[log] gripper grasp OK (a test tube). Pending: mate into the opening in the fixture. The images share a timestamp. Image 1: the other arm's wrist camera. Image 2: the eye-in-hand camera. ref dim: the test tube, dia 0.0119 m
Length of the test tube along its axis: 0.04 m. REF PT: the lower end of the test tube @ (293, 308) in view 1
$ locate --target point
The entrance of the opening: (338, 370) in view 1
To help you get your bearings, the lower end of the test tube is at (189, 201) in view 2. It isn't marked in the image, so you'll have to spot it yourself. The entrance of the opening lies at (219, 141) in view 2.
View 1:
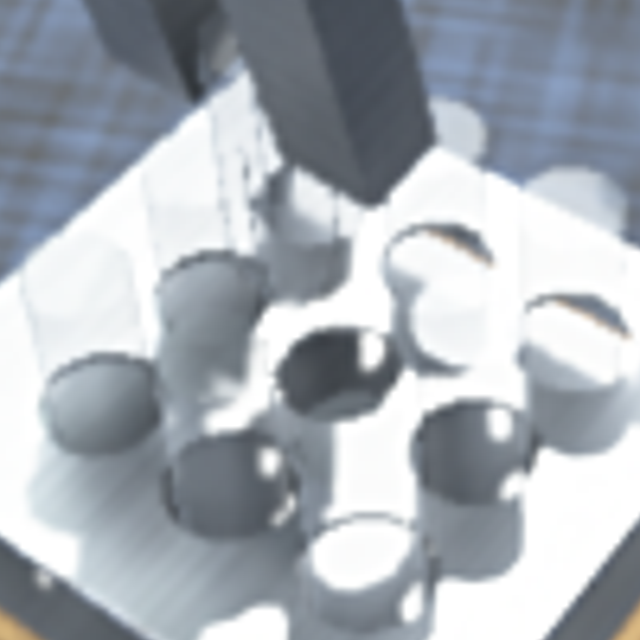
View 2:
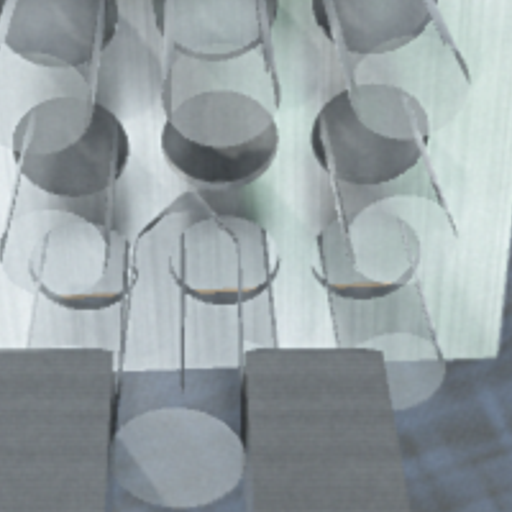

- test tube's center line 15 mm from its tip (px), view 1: (280, 213)
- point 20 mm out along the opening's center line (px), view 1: (327, 252)
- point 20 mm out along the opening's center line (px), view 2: (225, 237)
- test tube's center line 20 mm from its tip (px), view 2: (184, 311)
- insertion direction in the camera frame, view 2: [0.00, -0.47, 0.88]
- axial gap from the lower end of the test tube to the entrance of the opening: 9.9 mm
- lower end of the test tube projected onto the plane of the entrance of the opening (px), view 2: (188, 156)
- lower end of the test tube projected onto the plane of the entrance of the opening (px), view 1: (299, 366)

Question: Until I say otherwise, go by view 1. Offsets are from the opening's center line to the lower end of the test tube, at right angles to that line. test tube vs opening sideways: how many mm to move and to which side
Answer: 4.3 mm, right

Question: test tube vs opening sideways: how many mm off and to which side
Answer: 4.3 mm, left

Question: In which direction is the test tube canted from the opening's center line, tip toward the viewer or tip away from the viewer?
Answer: toward

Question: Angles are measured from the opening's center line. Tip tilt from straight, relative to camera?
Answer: 1.9° toward the camera.

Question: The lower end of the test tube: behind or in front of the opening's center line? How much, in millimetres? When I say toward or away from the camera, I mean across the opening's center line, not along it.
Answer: 1.3 mm behind

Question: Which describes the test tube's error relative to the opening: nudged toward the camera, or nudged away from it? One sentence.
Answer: It's nudged away from the camera.
